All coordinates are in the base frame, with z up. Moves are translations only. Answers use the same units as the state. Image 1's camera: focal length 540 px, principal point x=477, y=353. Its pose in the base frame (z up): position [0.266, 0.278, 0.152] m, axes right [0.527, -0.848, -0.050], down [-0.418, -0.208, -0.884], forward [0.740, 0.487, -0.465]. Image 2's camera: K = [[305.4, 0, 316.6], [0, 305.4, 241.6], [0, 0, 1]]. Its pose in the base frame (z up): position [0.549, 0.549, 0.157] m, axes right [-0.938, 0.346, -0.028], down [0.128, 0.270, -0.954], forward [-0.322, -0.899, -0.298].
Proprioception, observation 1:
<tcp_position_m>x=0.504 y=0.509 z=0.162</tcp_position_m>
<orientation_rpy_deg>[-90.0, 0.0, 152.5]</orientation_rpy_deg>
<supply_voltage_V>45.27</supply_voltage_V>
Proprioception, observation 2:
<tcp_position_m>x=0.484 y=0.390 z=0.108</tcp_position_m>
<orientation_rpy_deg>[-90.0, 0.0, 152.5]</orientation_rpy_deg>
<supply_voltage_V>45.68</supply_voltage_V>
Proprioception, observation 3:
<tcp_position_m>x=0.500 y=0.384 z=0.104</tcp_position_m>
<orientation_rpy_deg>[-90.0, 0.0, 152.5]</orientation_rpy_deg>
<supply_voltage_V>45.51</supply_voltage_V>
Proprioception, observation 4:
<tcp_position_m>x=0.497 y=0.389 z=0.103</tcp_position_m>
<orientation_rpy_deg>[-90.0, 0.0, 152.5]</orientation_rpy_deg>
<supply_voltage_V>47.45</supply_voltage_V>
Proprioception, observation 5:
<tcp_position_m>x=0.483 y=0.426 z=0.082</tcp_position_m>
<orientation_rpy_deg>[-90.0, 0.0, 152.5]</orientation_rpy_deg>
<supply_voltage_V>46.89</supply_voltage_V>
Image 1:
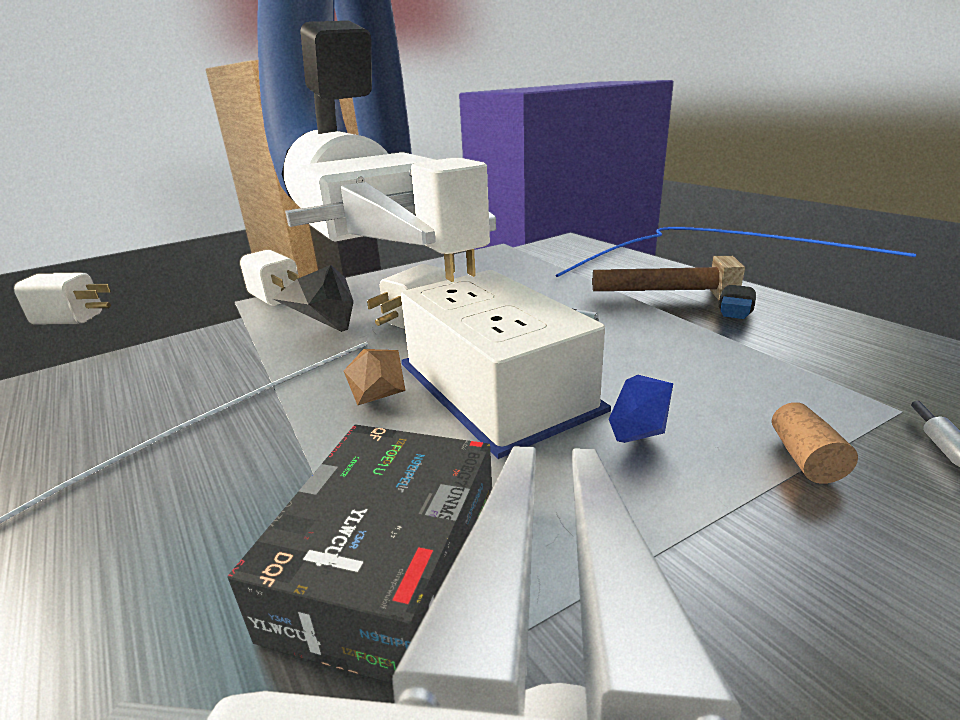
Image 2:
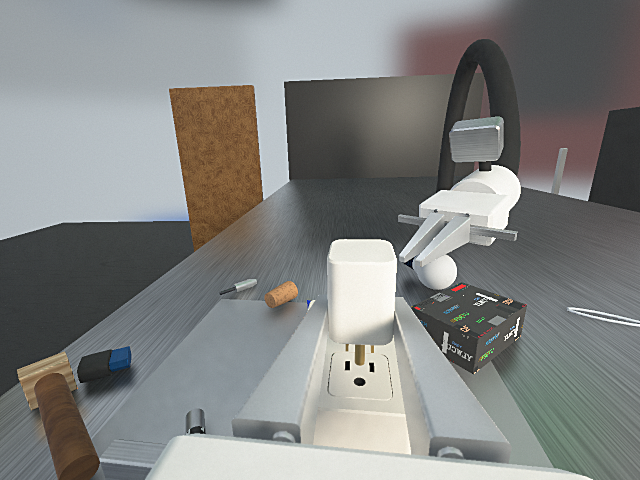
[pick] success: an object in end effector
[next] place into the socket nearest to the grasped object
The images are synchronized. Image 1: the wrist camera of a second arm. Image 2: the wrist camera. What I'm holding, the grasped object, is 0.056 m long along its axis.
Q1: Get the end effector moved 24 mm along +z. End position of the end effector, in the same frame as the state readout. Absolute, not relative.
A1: x=0.483 y=0.426 z=0.106

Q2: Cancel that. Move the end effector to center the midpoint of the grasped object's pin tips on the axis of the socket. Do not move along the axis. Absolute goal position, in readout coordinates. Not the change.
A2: x=0.483 y=0.426 z=0.082
